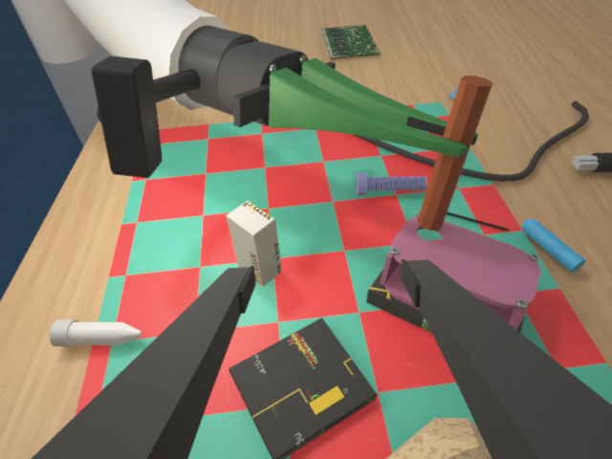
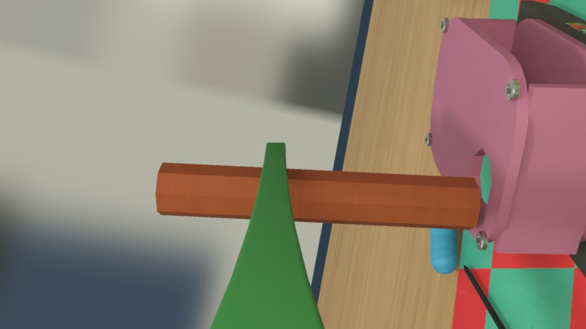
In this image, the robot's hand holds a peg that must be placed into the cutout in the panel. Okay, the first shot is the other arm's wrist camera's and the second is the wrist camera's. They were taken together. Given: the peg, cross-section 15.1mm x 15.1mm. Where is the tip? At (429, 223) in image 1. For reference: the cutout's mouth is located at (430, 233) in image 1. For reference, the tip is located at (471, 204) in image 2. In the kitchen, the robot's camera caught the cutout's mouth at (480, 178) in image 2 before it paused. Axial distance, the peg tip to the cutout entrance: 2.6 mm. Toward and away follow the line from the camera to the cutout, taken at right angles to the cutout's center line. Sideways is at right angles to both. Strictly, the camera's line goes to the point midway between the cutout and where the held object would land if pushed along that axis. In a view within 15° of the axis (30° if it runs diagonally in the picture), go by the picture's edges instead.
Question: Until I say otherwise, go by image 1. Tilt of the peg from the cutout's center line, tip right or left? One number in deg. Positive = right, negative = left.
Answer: -1
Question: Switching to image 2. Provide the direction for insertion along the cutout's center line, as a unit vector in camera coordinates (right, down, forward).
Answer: [1.00, 0.02, 0.01]
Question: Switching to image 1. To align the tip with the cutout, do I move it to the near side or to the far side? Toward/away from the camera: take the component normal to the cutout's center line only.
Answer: Near side
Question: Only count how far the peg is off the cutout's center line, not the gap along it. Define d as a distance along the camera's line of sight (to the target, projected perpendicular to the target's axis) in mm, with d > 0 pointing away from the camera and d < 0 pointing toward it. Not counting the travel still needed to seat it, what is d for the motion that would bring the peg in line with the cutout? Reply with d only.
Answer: -7.4
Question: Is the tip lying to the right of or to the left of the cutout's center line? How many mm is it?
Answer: Left, 2.3 mm
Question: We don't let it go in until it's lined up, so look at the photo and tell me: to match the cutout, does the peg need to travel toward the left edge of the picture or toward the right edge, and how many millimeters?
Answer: Toward the right edge, 2.3 mm
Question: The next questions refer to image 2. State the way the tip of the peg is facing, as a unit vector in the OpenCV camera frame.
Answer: [1.00, 0.05, 0.00]
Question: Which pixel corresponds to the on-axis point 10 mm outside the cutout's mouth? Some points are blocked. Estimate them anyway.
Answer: (447, 178)
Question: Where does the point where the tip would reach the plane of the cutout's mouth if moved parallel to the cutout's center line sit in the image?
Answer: (480, 204)
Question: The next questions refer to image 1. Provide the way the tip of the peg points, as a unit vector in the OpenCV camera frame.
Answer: [-0.08, 0.78, 0.62]
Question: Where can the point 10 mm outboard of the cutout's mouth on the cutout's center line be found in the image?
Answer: (434, 220)
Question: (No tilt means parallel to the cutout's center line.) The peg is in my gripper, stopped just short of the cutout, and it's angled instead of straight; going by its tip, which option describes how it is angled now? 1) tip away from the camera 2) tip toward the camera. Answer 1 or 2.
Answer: 1
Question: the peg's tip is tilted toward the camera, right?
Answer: no
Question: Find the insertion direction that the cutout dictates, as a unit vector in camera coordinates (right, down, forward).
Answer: [-0.07, 0.80, 0.59]
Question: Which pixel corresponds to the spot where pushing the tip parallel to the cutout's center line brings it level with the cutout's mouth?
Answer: (428, 226)
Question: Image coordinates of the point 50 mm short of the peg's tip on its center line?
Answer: (451, 156)
